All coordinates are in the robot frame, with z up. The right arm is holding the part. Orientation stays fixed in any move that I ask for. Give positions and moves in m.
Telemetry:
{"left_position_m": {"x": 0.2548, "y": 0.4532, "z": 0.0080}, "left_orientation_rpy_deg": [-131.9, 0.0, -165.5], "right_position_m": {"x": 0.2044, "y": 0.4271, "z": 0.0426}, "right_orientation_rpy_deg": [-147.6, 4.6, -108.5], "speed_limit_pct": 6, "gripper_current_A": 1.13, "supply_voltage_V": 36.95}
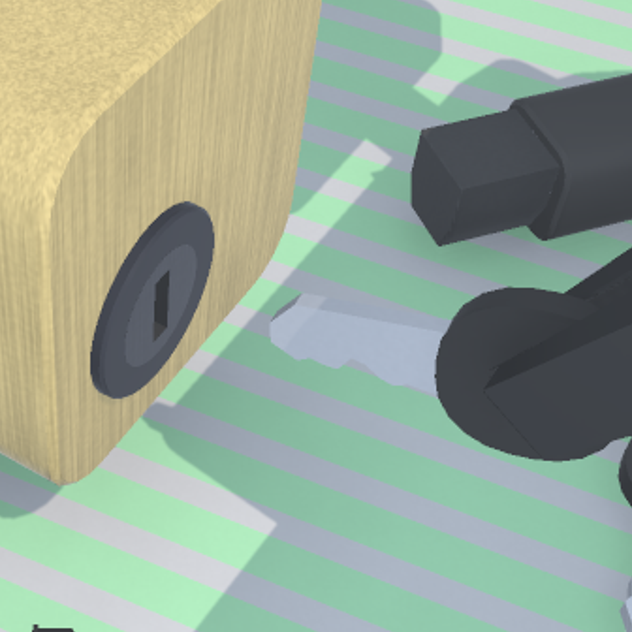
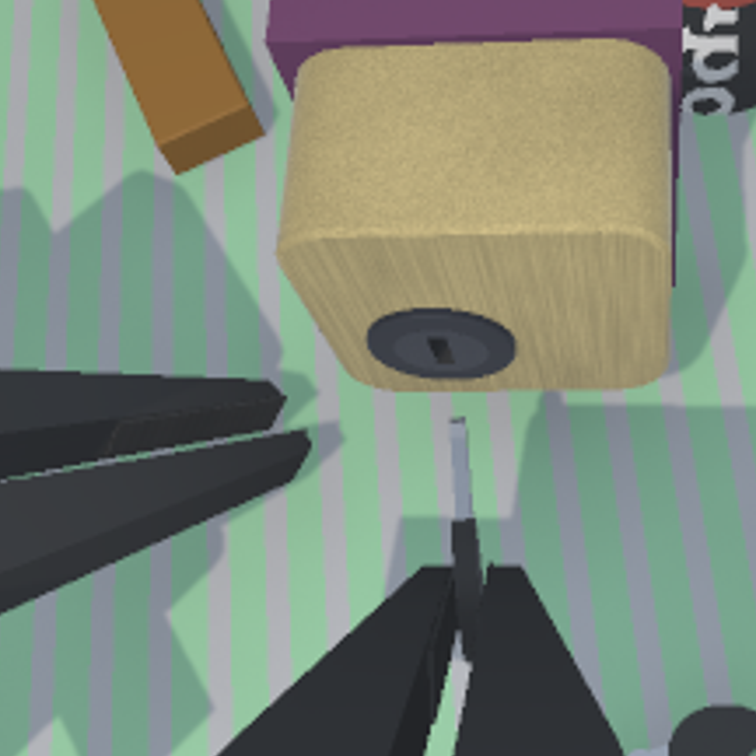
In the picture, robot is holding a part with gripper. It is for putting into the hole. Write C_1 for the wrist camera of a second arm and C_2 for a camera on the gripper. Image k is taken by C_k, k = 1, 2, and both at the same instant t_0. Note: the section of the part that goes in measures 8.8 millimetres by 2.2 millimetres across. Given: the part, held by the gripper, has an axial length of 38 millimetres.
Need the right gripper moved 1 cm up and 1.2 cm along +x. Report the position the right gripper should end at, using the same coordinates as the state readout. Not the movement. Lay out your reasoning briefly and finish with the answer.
Now at {"x": 0.2044, "y": 0.4271, "z": 0.0426}
Move by {"x": 0.0120, "y": 0.0000, "z": 0.0100}
x: 0.2044 + 0.0120 = 0.2164
y: 0.4271 + 0.0000 = 0.4271
z: 0.0426 + 0.0100 = 0.0526
=> {"x": 0.2164, "y": 0.4271, "z": 0.0526}
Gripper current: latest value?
1.13 A
